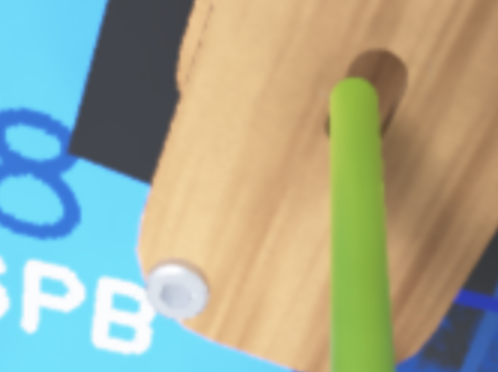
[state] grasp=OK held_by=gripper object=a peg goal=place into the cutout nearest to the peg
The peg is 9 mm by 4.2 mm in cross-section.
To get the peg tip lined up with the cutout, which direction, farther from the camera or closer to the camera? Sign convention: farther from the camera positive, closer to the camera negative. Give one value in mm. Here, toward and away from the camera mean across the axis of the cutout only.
-1.1
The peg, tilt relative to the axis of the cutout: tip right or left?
left
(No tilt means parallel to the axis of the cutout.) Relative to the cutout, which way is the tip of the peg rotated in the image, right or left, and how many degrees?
Left, 2 degrees
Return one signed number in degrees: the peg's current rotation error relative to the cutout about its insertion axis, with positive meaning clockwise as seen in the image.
-25
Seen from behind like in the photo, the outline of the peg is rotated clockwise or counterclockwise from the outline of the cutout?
counterclockwise
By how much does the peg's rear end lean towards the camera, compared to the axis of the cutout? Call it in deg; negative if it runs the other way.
5
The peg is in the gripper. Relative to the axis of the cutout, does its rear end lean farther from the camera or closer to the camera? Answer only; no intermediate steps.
closer
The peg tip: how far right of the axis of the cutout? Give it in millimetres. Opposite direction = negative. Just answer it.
-1.0
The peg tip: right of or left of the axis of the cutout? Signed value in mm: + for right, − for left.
-1.0
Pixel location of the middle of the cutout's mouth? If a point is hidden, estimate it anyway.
(366, 103)
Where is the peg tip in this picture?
(354, 126)
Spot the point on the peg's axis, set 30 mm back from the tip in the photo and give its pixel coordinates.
(360, 313)
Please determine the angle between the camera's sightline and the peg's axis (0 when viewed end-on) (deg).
24°
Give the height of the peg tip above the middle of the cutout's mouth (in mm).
1.9 mm
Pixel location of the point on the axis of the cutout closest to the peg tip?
(366, 114)
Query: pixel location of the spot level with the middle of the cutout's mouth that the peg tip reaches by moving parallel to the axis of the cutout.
(355, 115)
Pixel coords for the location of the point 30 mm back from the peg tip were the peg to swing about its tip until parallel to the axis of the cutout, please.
(345, 341)
